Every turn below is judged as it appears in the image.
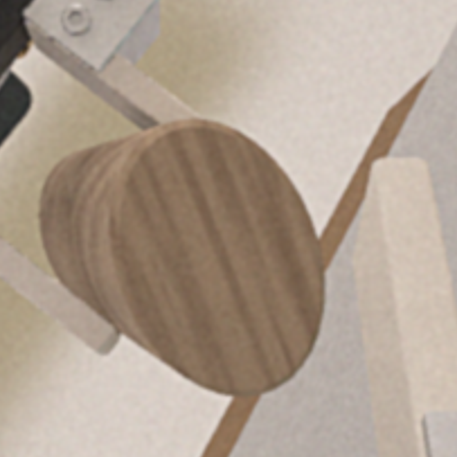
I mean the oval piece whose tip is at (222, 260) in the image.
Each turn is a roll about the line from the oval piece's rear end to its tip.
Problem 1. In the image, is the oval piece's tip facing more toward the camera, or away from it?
toward
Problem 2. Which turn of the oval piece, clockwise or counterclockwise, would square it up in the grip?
counterclockwise
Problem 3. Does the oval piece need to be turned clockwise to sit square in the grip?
no
